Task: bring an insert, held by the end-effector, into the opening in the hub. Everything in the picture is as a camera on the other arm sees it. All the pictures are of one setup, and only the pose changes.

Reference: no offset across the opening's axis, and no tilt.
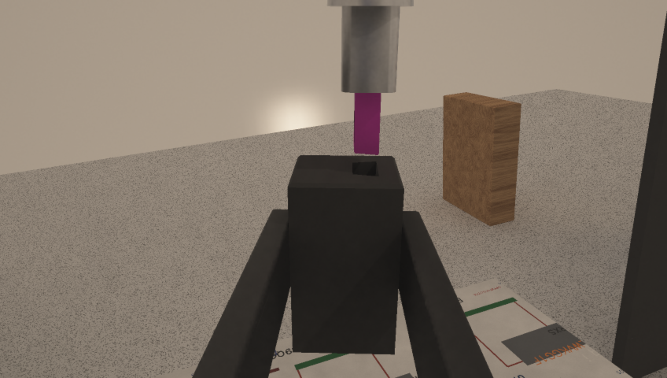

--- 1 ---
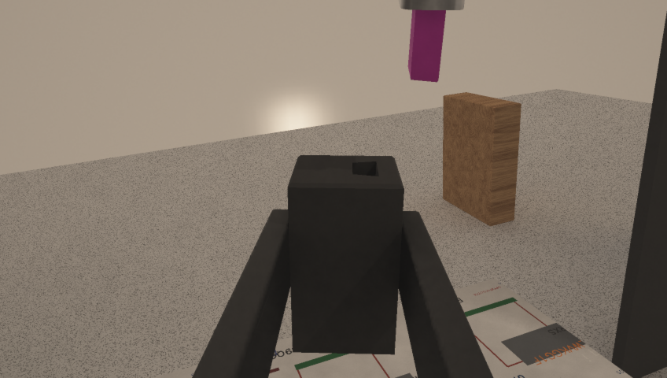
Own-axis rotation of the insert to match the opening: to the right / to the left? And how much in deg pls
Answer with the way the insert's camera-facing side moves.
right, 3°
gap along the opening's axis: 23.1 mm

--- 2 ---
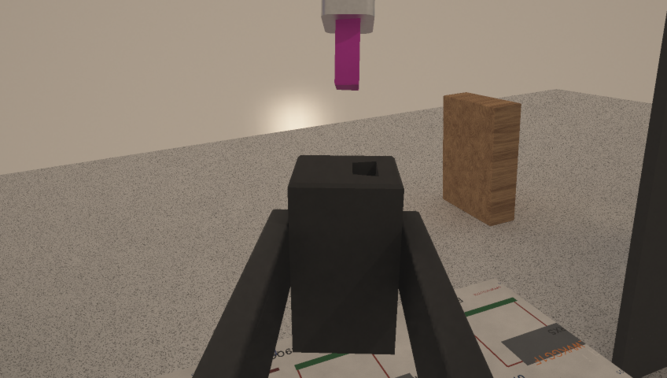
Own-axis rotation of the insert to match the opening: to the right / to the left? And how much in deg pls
right, 1°
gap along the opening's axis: 18.8 mm

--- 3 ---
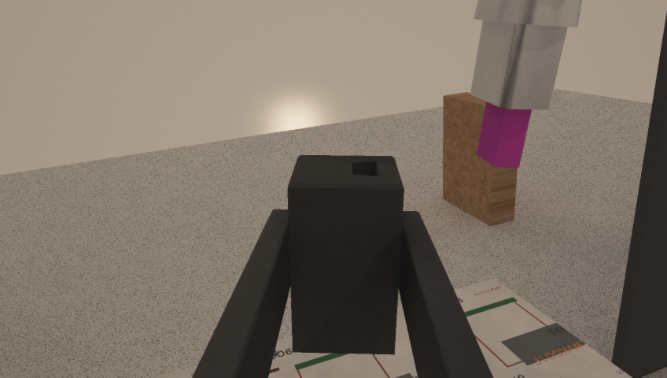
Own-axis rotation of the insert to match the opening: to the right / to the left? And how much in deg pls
left, 13°
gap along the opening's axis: 1.8 mm

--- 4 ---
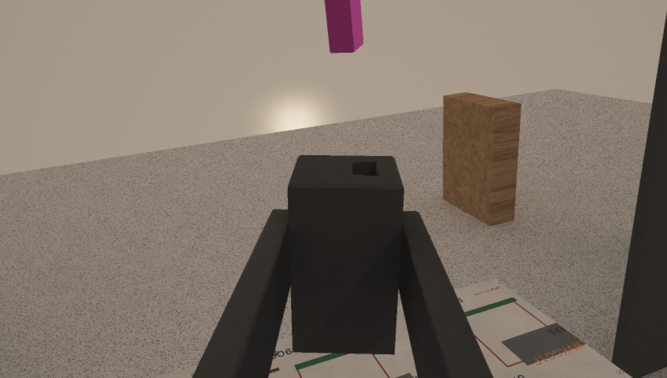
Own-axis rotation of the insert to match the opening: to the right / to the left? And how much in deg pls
right, 12°
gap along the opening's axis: 27.9 mm

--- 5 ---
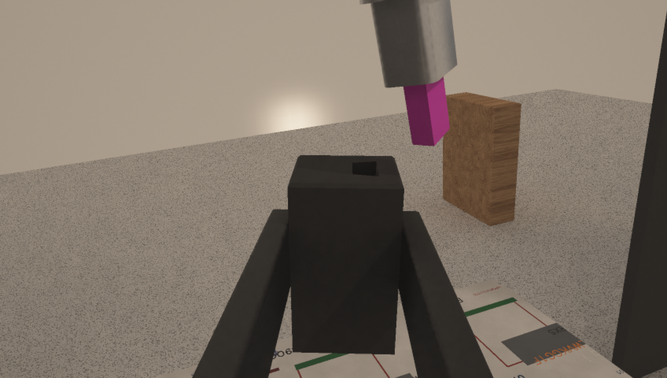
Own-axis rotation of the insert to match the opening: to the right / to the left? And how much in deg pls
right, 28°
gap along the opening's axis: 8.5 mm

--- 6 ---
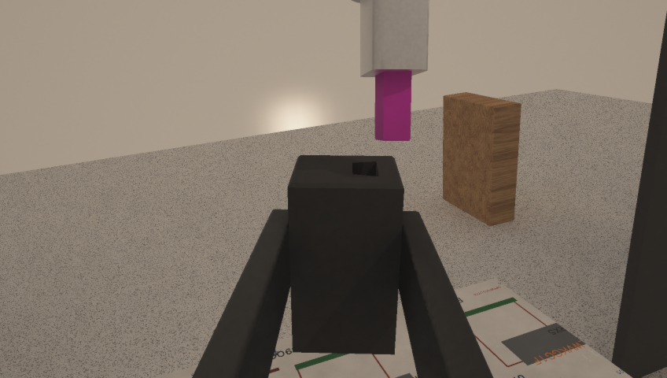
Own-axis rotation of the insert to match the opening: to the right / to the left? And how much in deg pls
left, 9°
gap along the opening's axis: 8.6 mm

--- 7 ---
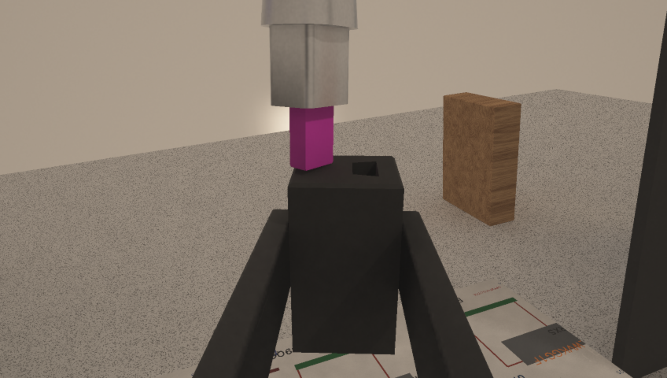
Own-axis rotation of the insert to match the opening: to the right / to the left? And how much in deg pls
right, 32°
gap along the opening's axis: 0.6 mm
